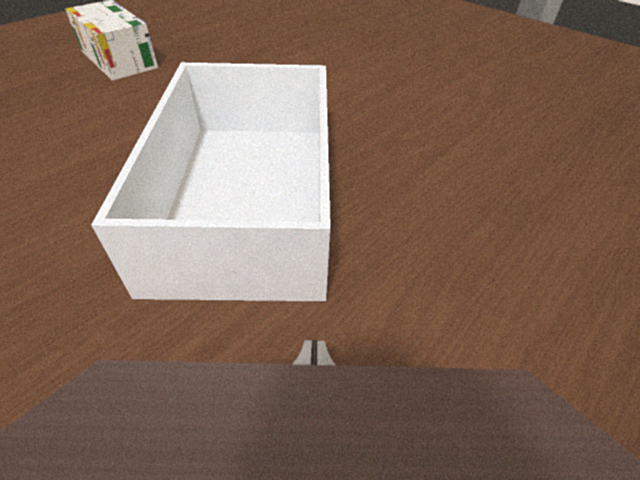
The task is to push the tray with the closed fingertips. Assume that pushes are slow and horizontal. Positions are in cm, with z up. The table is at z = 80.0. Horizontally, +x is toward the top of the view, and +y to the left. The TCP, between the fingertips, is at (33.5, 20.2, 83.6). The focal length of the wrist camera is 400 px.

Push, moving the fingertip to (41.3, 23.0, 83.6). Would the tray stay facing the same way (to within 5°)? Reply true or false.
true

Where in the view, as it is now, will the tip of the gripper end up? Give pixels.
(262, 209)

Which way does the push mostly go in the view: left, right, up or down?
up

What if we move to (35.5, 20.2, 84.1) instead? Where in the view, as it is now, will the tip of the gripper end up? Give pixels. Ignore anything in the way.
(315, 295)

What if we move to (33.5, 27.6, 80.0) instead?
(150, 382)

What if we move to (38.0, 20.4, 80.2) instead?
(310, 299)
